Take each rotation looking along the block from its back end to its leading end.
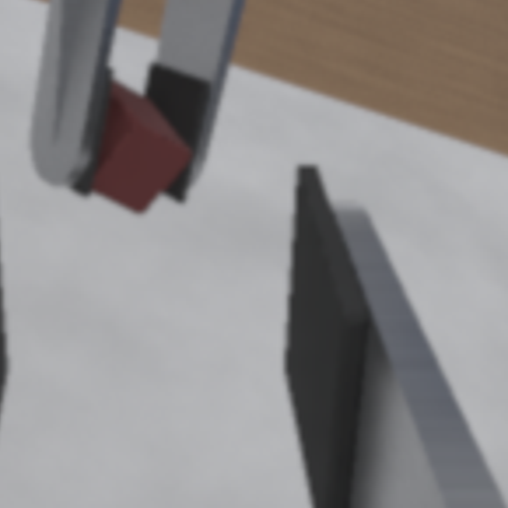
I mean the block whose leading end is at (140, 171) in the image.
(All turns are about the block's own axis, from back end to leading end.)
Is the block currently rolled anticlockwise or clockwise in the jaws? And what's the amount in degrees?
Anticlockwise, 20°

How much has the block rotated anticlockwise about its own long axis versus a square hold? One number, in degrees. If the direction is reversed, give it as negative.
20
